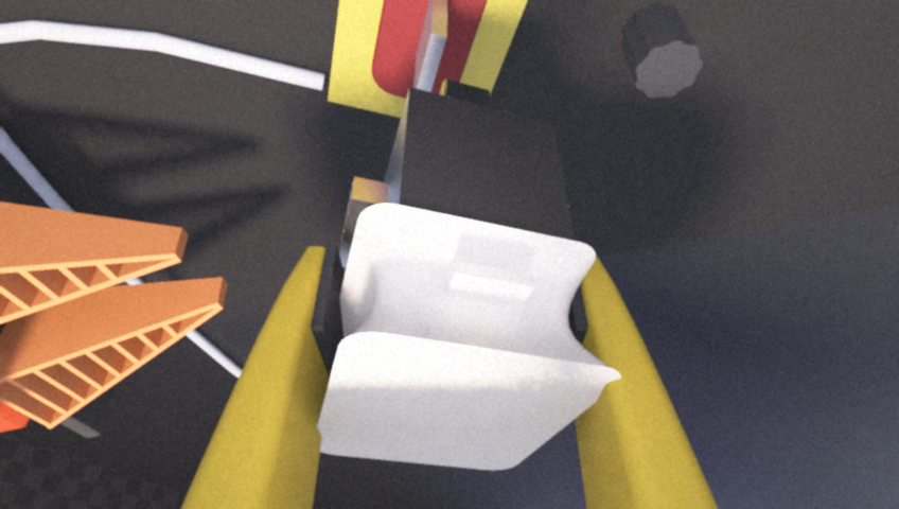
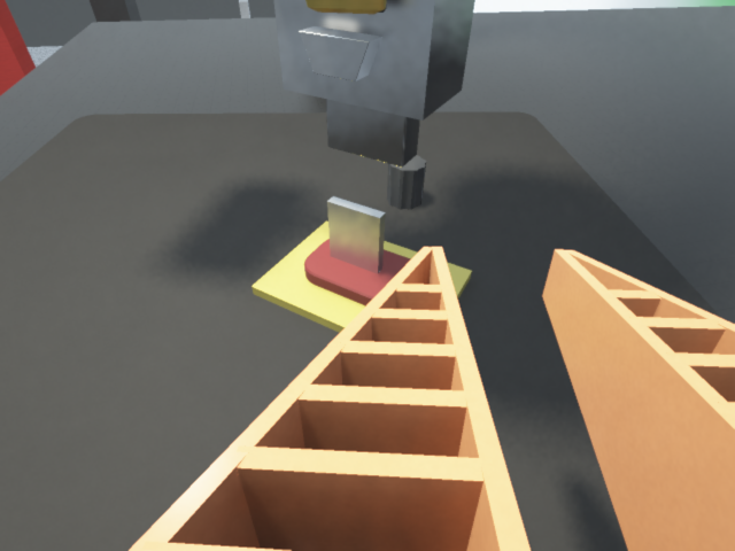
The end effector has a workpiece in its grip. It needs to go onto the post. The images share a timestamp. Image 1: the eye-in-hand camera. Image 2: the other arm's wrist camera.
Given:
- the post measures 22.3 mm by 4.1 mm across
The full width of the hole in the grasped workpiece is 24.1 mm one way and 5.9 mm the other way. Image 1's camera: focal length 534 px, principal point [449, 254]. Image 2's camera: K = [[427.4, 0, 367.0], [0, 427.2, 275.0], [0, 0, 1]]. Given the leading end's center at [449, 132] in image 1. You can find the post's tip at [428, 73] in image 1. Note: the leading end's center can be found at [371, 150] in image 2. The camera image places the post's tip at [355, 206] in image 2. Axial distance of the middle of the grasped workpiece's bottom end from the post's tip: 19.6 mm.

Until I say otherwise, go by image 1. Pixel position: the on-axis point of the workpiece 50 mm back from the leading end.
[448, 299]
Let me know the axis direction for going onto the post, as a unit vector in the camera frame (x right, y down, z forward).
[0.01, -0.78, 0.62]
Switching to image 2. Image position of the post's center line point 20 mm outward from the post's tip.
[355, 155]
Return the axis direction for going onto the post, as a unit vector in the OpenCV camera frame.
[-0.01, 0.75, 0.66]
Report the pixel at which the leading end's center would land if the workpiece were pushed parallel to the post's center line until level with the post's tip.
[370, 200]
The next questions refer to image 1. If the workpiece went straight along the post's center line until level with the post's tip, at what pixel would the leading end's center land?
[450, 86]
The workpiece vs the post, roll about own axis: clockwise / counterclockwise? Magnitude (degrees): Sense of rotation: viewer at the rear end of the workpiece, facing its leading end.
Clockwise, 1°
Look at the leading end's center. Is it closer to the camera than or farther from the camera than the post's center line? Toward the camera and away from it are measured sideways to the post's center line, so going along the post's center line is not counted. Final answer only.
Farther
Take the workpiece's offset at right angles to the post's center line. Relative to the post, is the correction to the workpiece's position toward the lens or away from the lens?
Toward the lens
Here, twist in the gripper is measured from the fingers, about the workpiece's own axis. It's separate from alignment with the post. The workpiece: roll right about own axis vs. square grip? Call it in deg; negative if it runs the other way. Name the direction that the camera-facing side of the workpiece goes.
16
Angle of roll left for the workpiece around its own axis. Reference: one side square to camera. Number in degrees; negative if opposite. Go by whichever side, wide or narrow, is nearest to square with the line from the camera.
-16
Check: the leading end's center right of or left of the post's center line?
Right
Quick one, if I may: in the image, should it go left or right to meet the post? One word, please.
left
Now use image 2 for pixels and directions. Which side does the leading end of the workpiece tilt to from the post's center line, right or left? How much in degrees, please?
0°
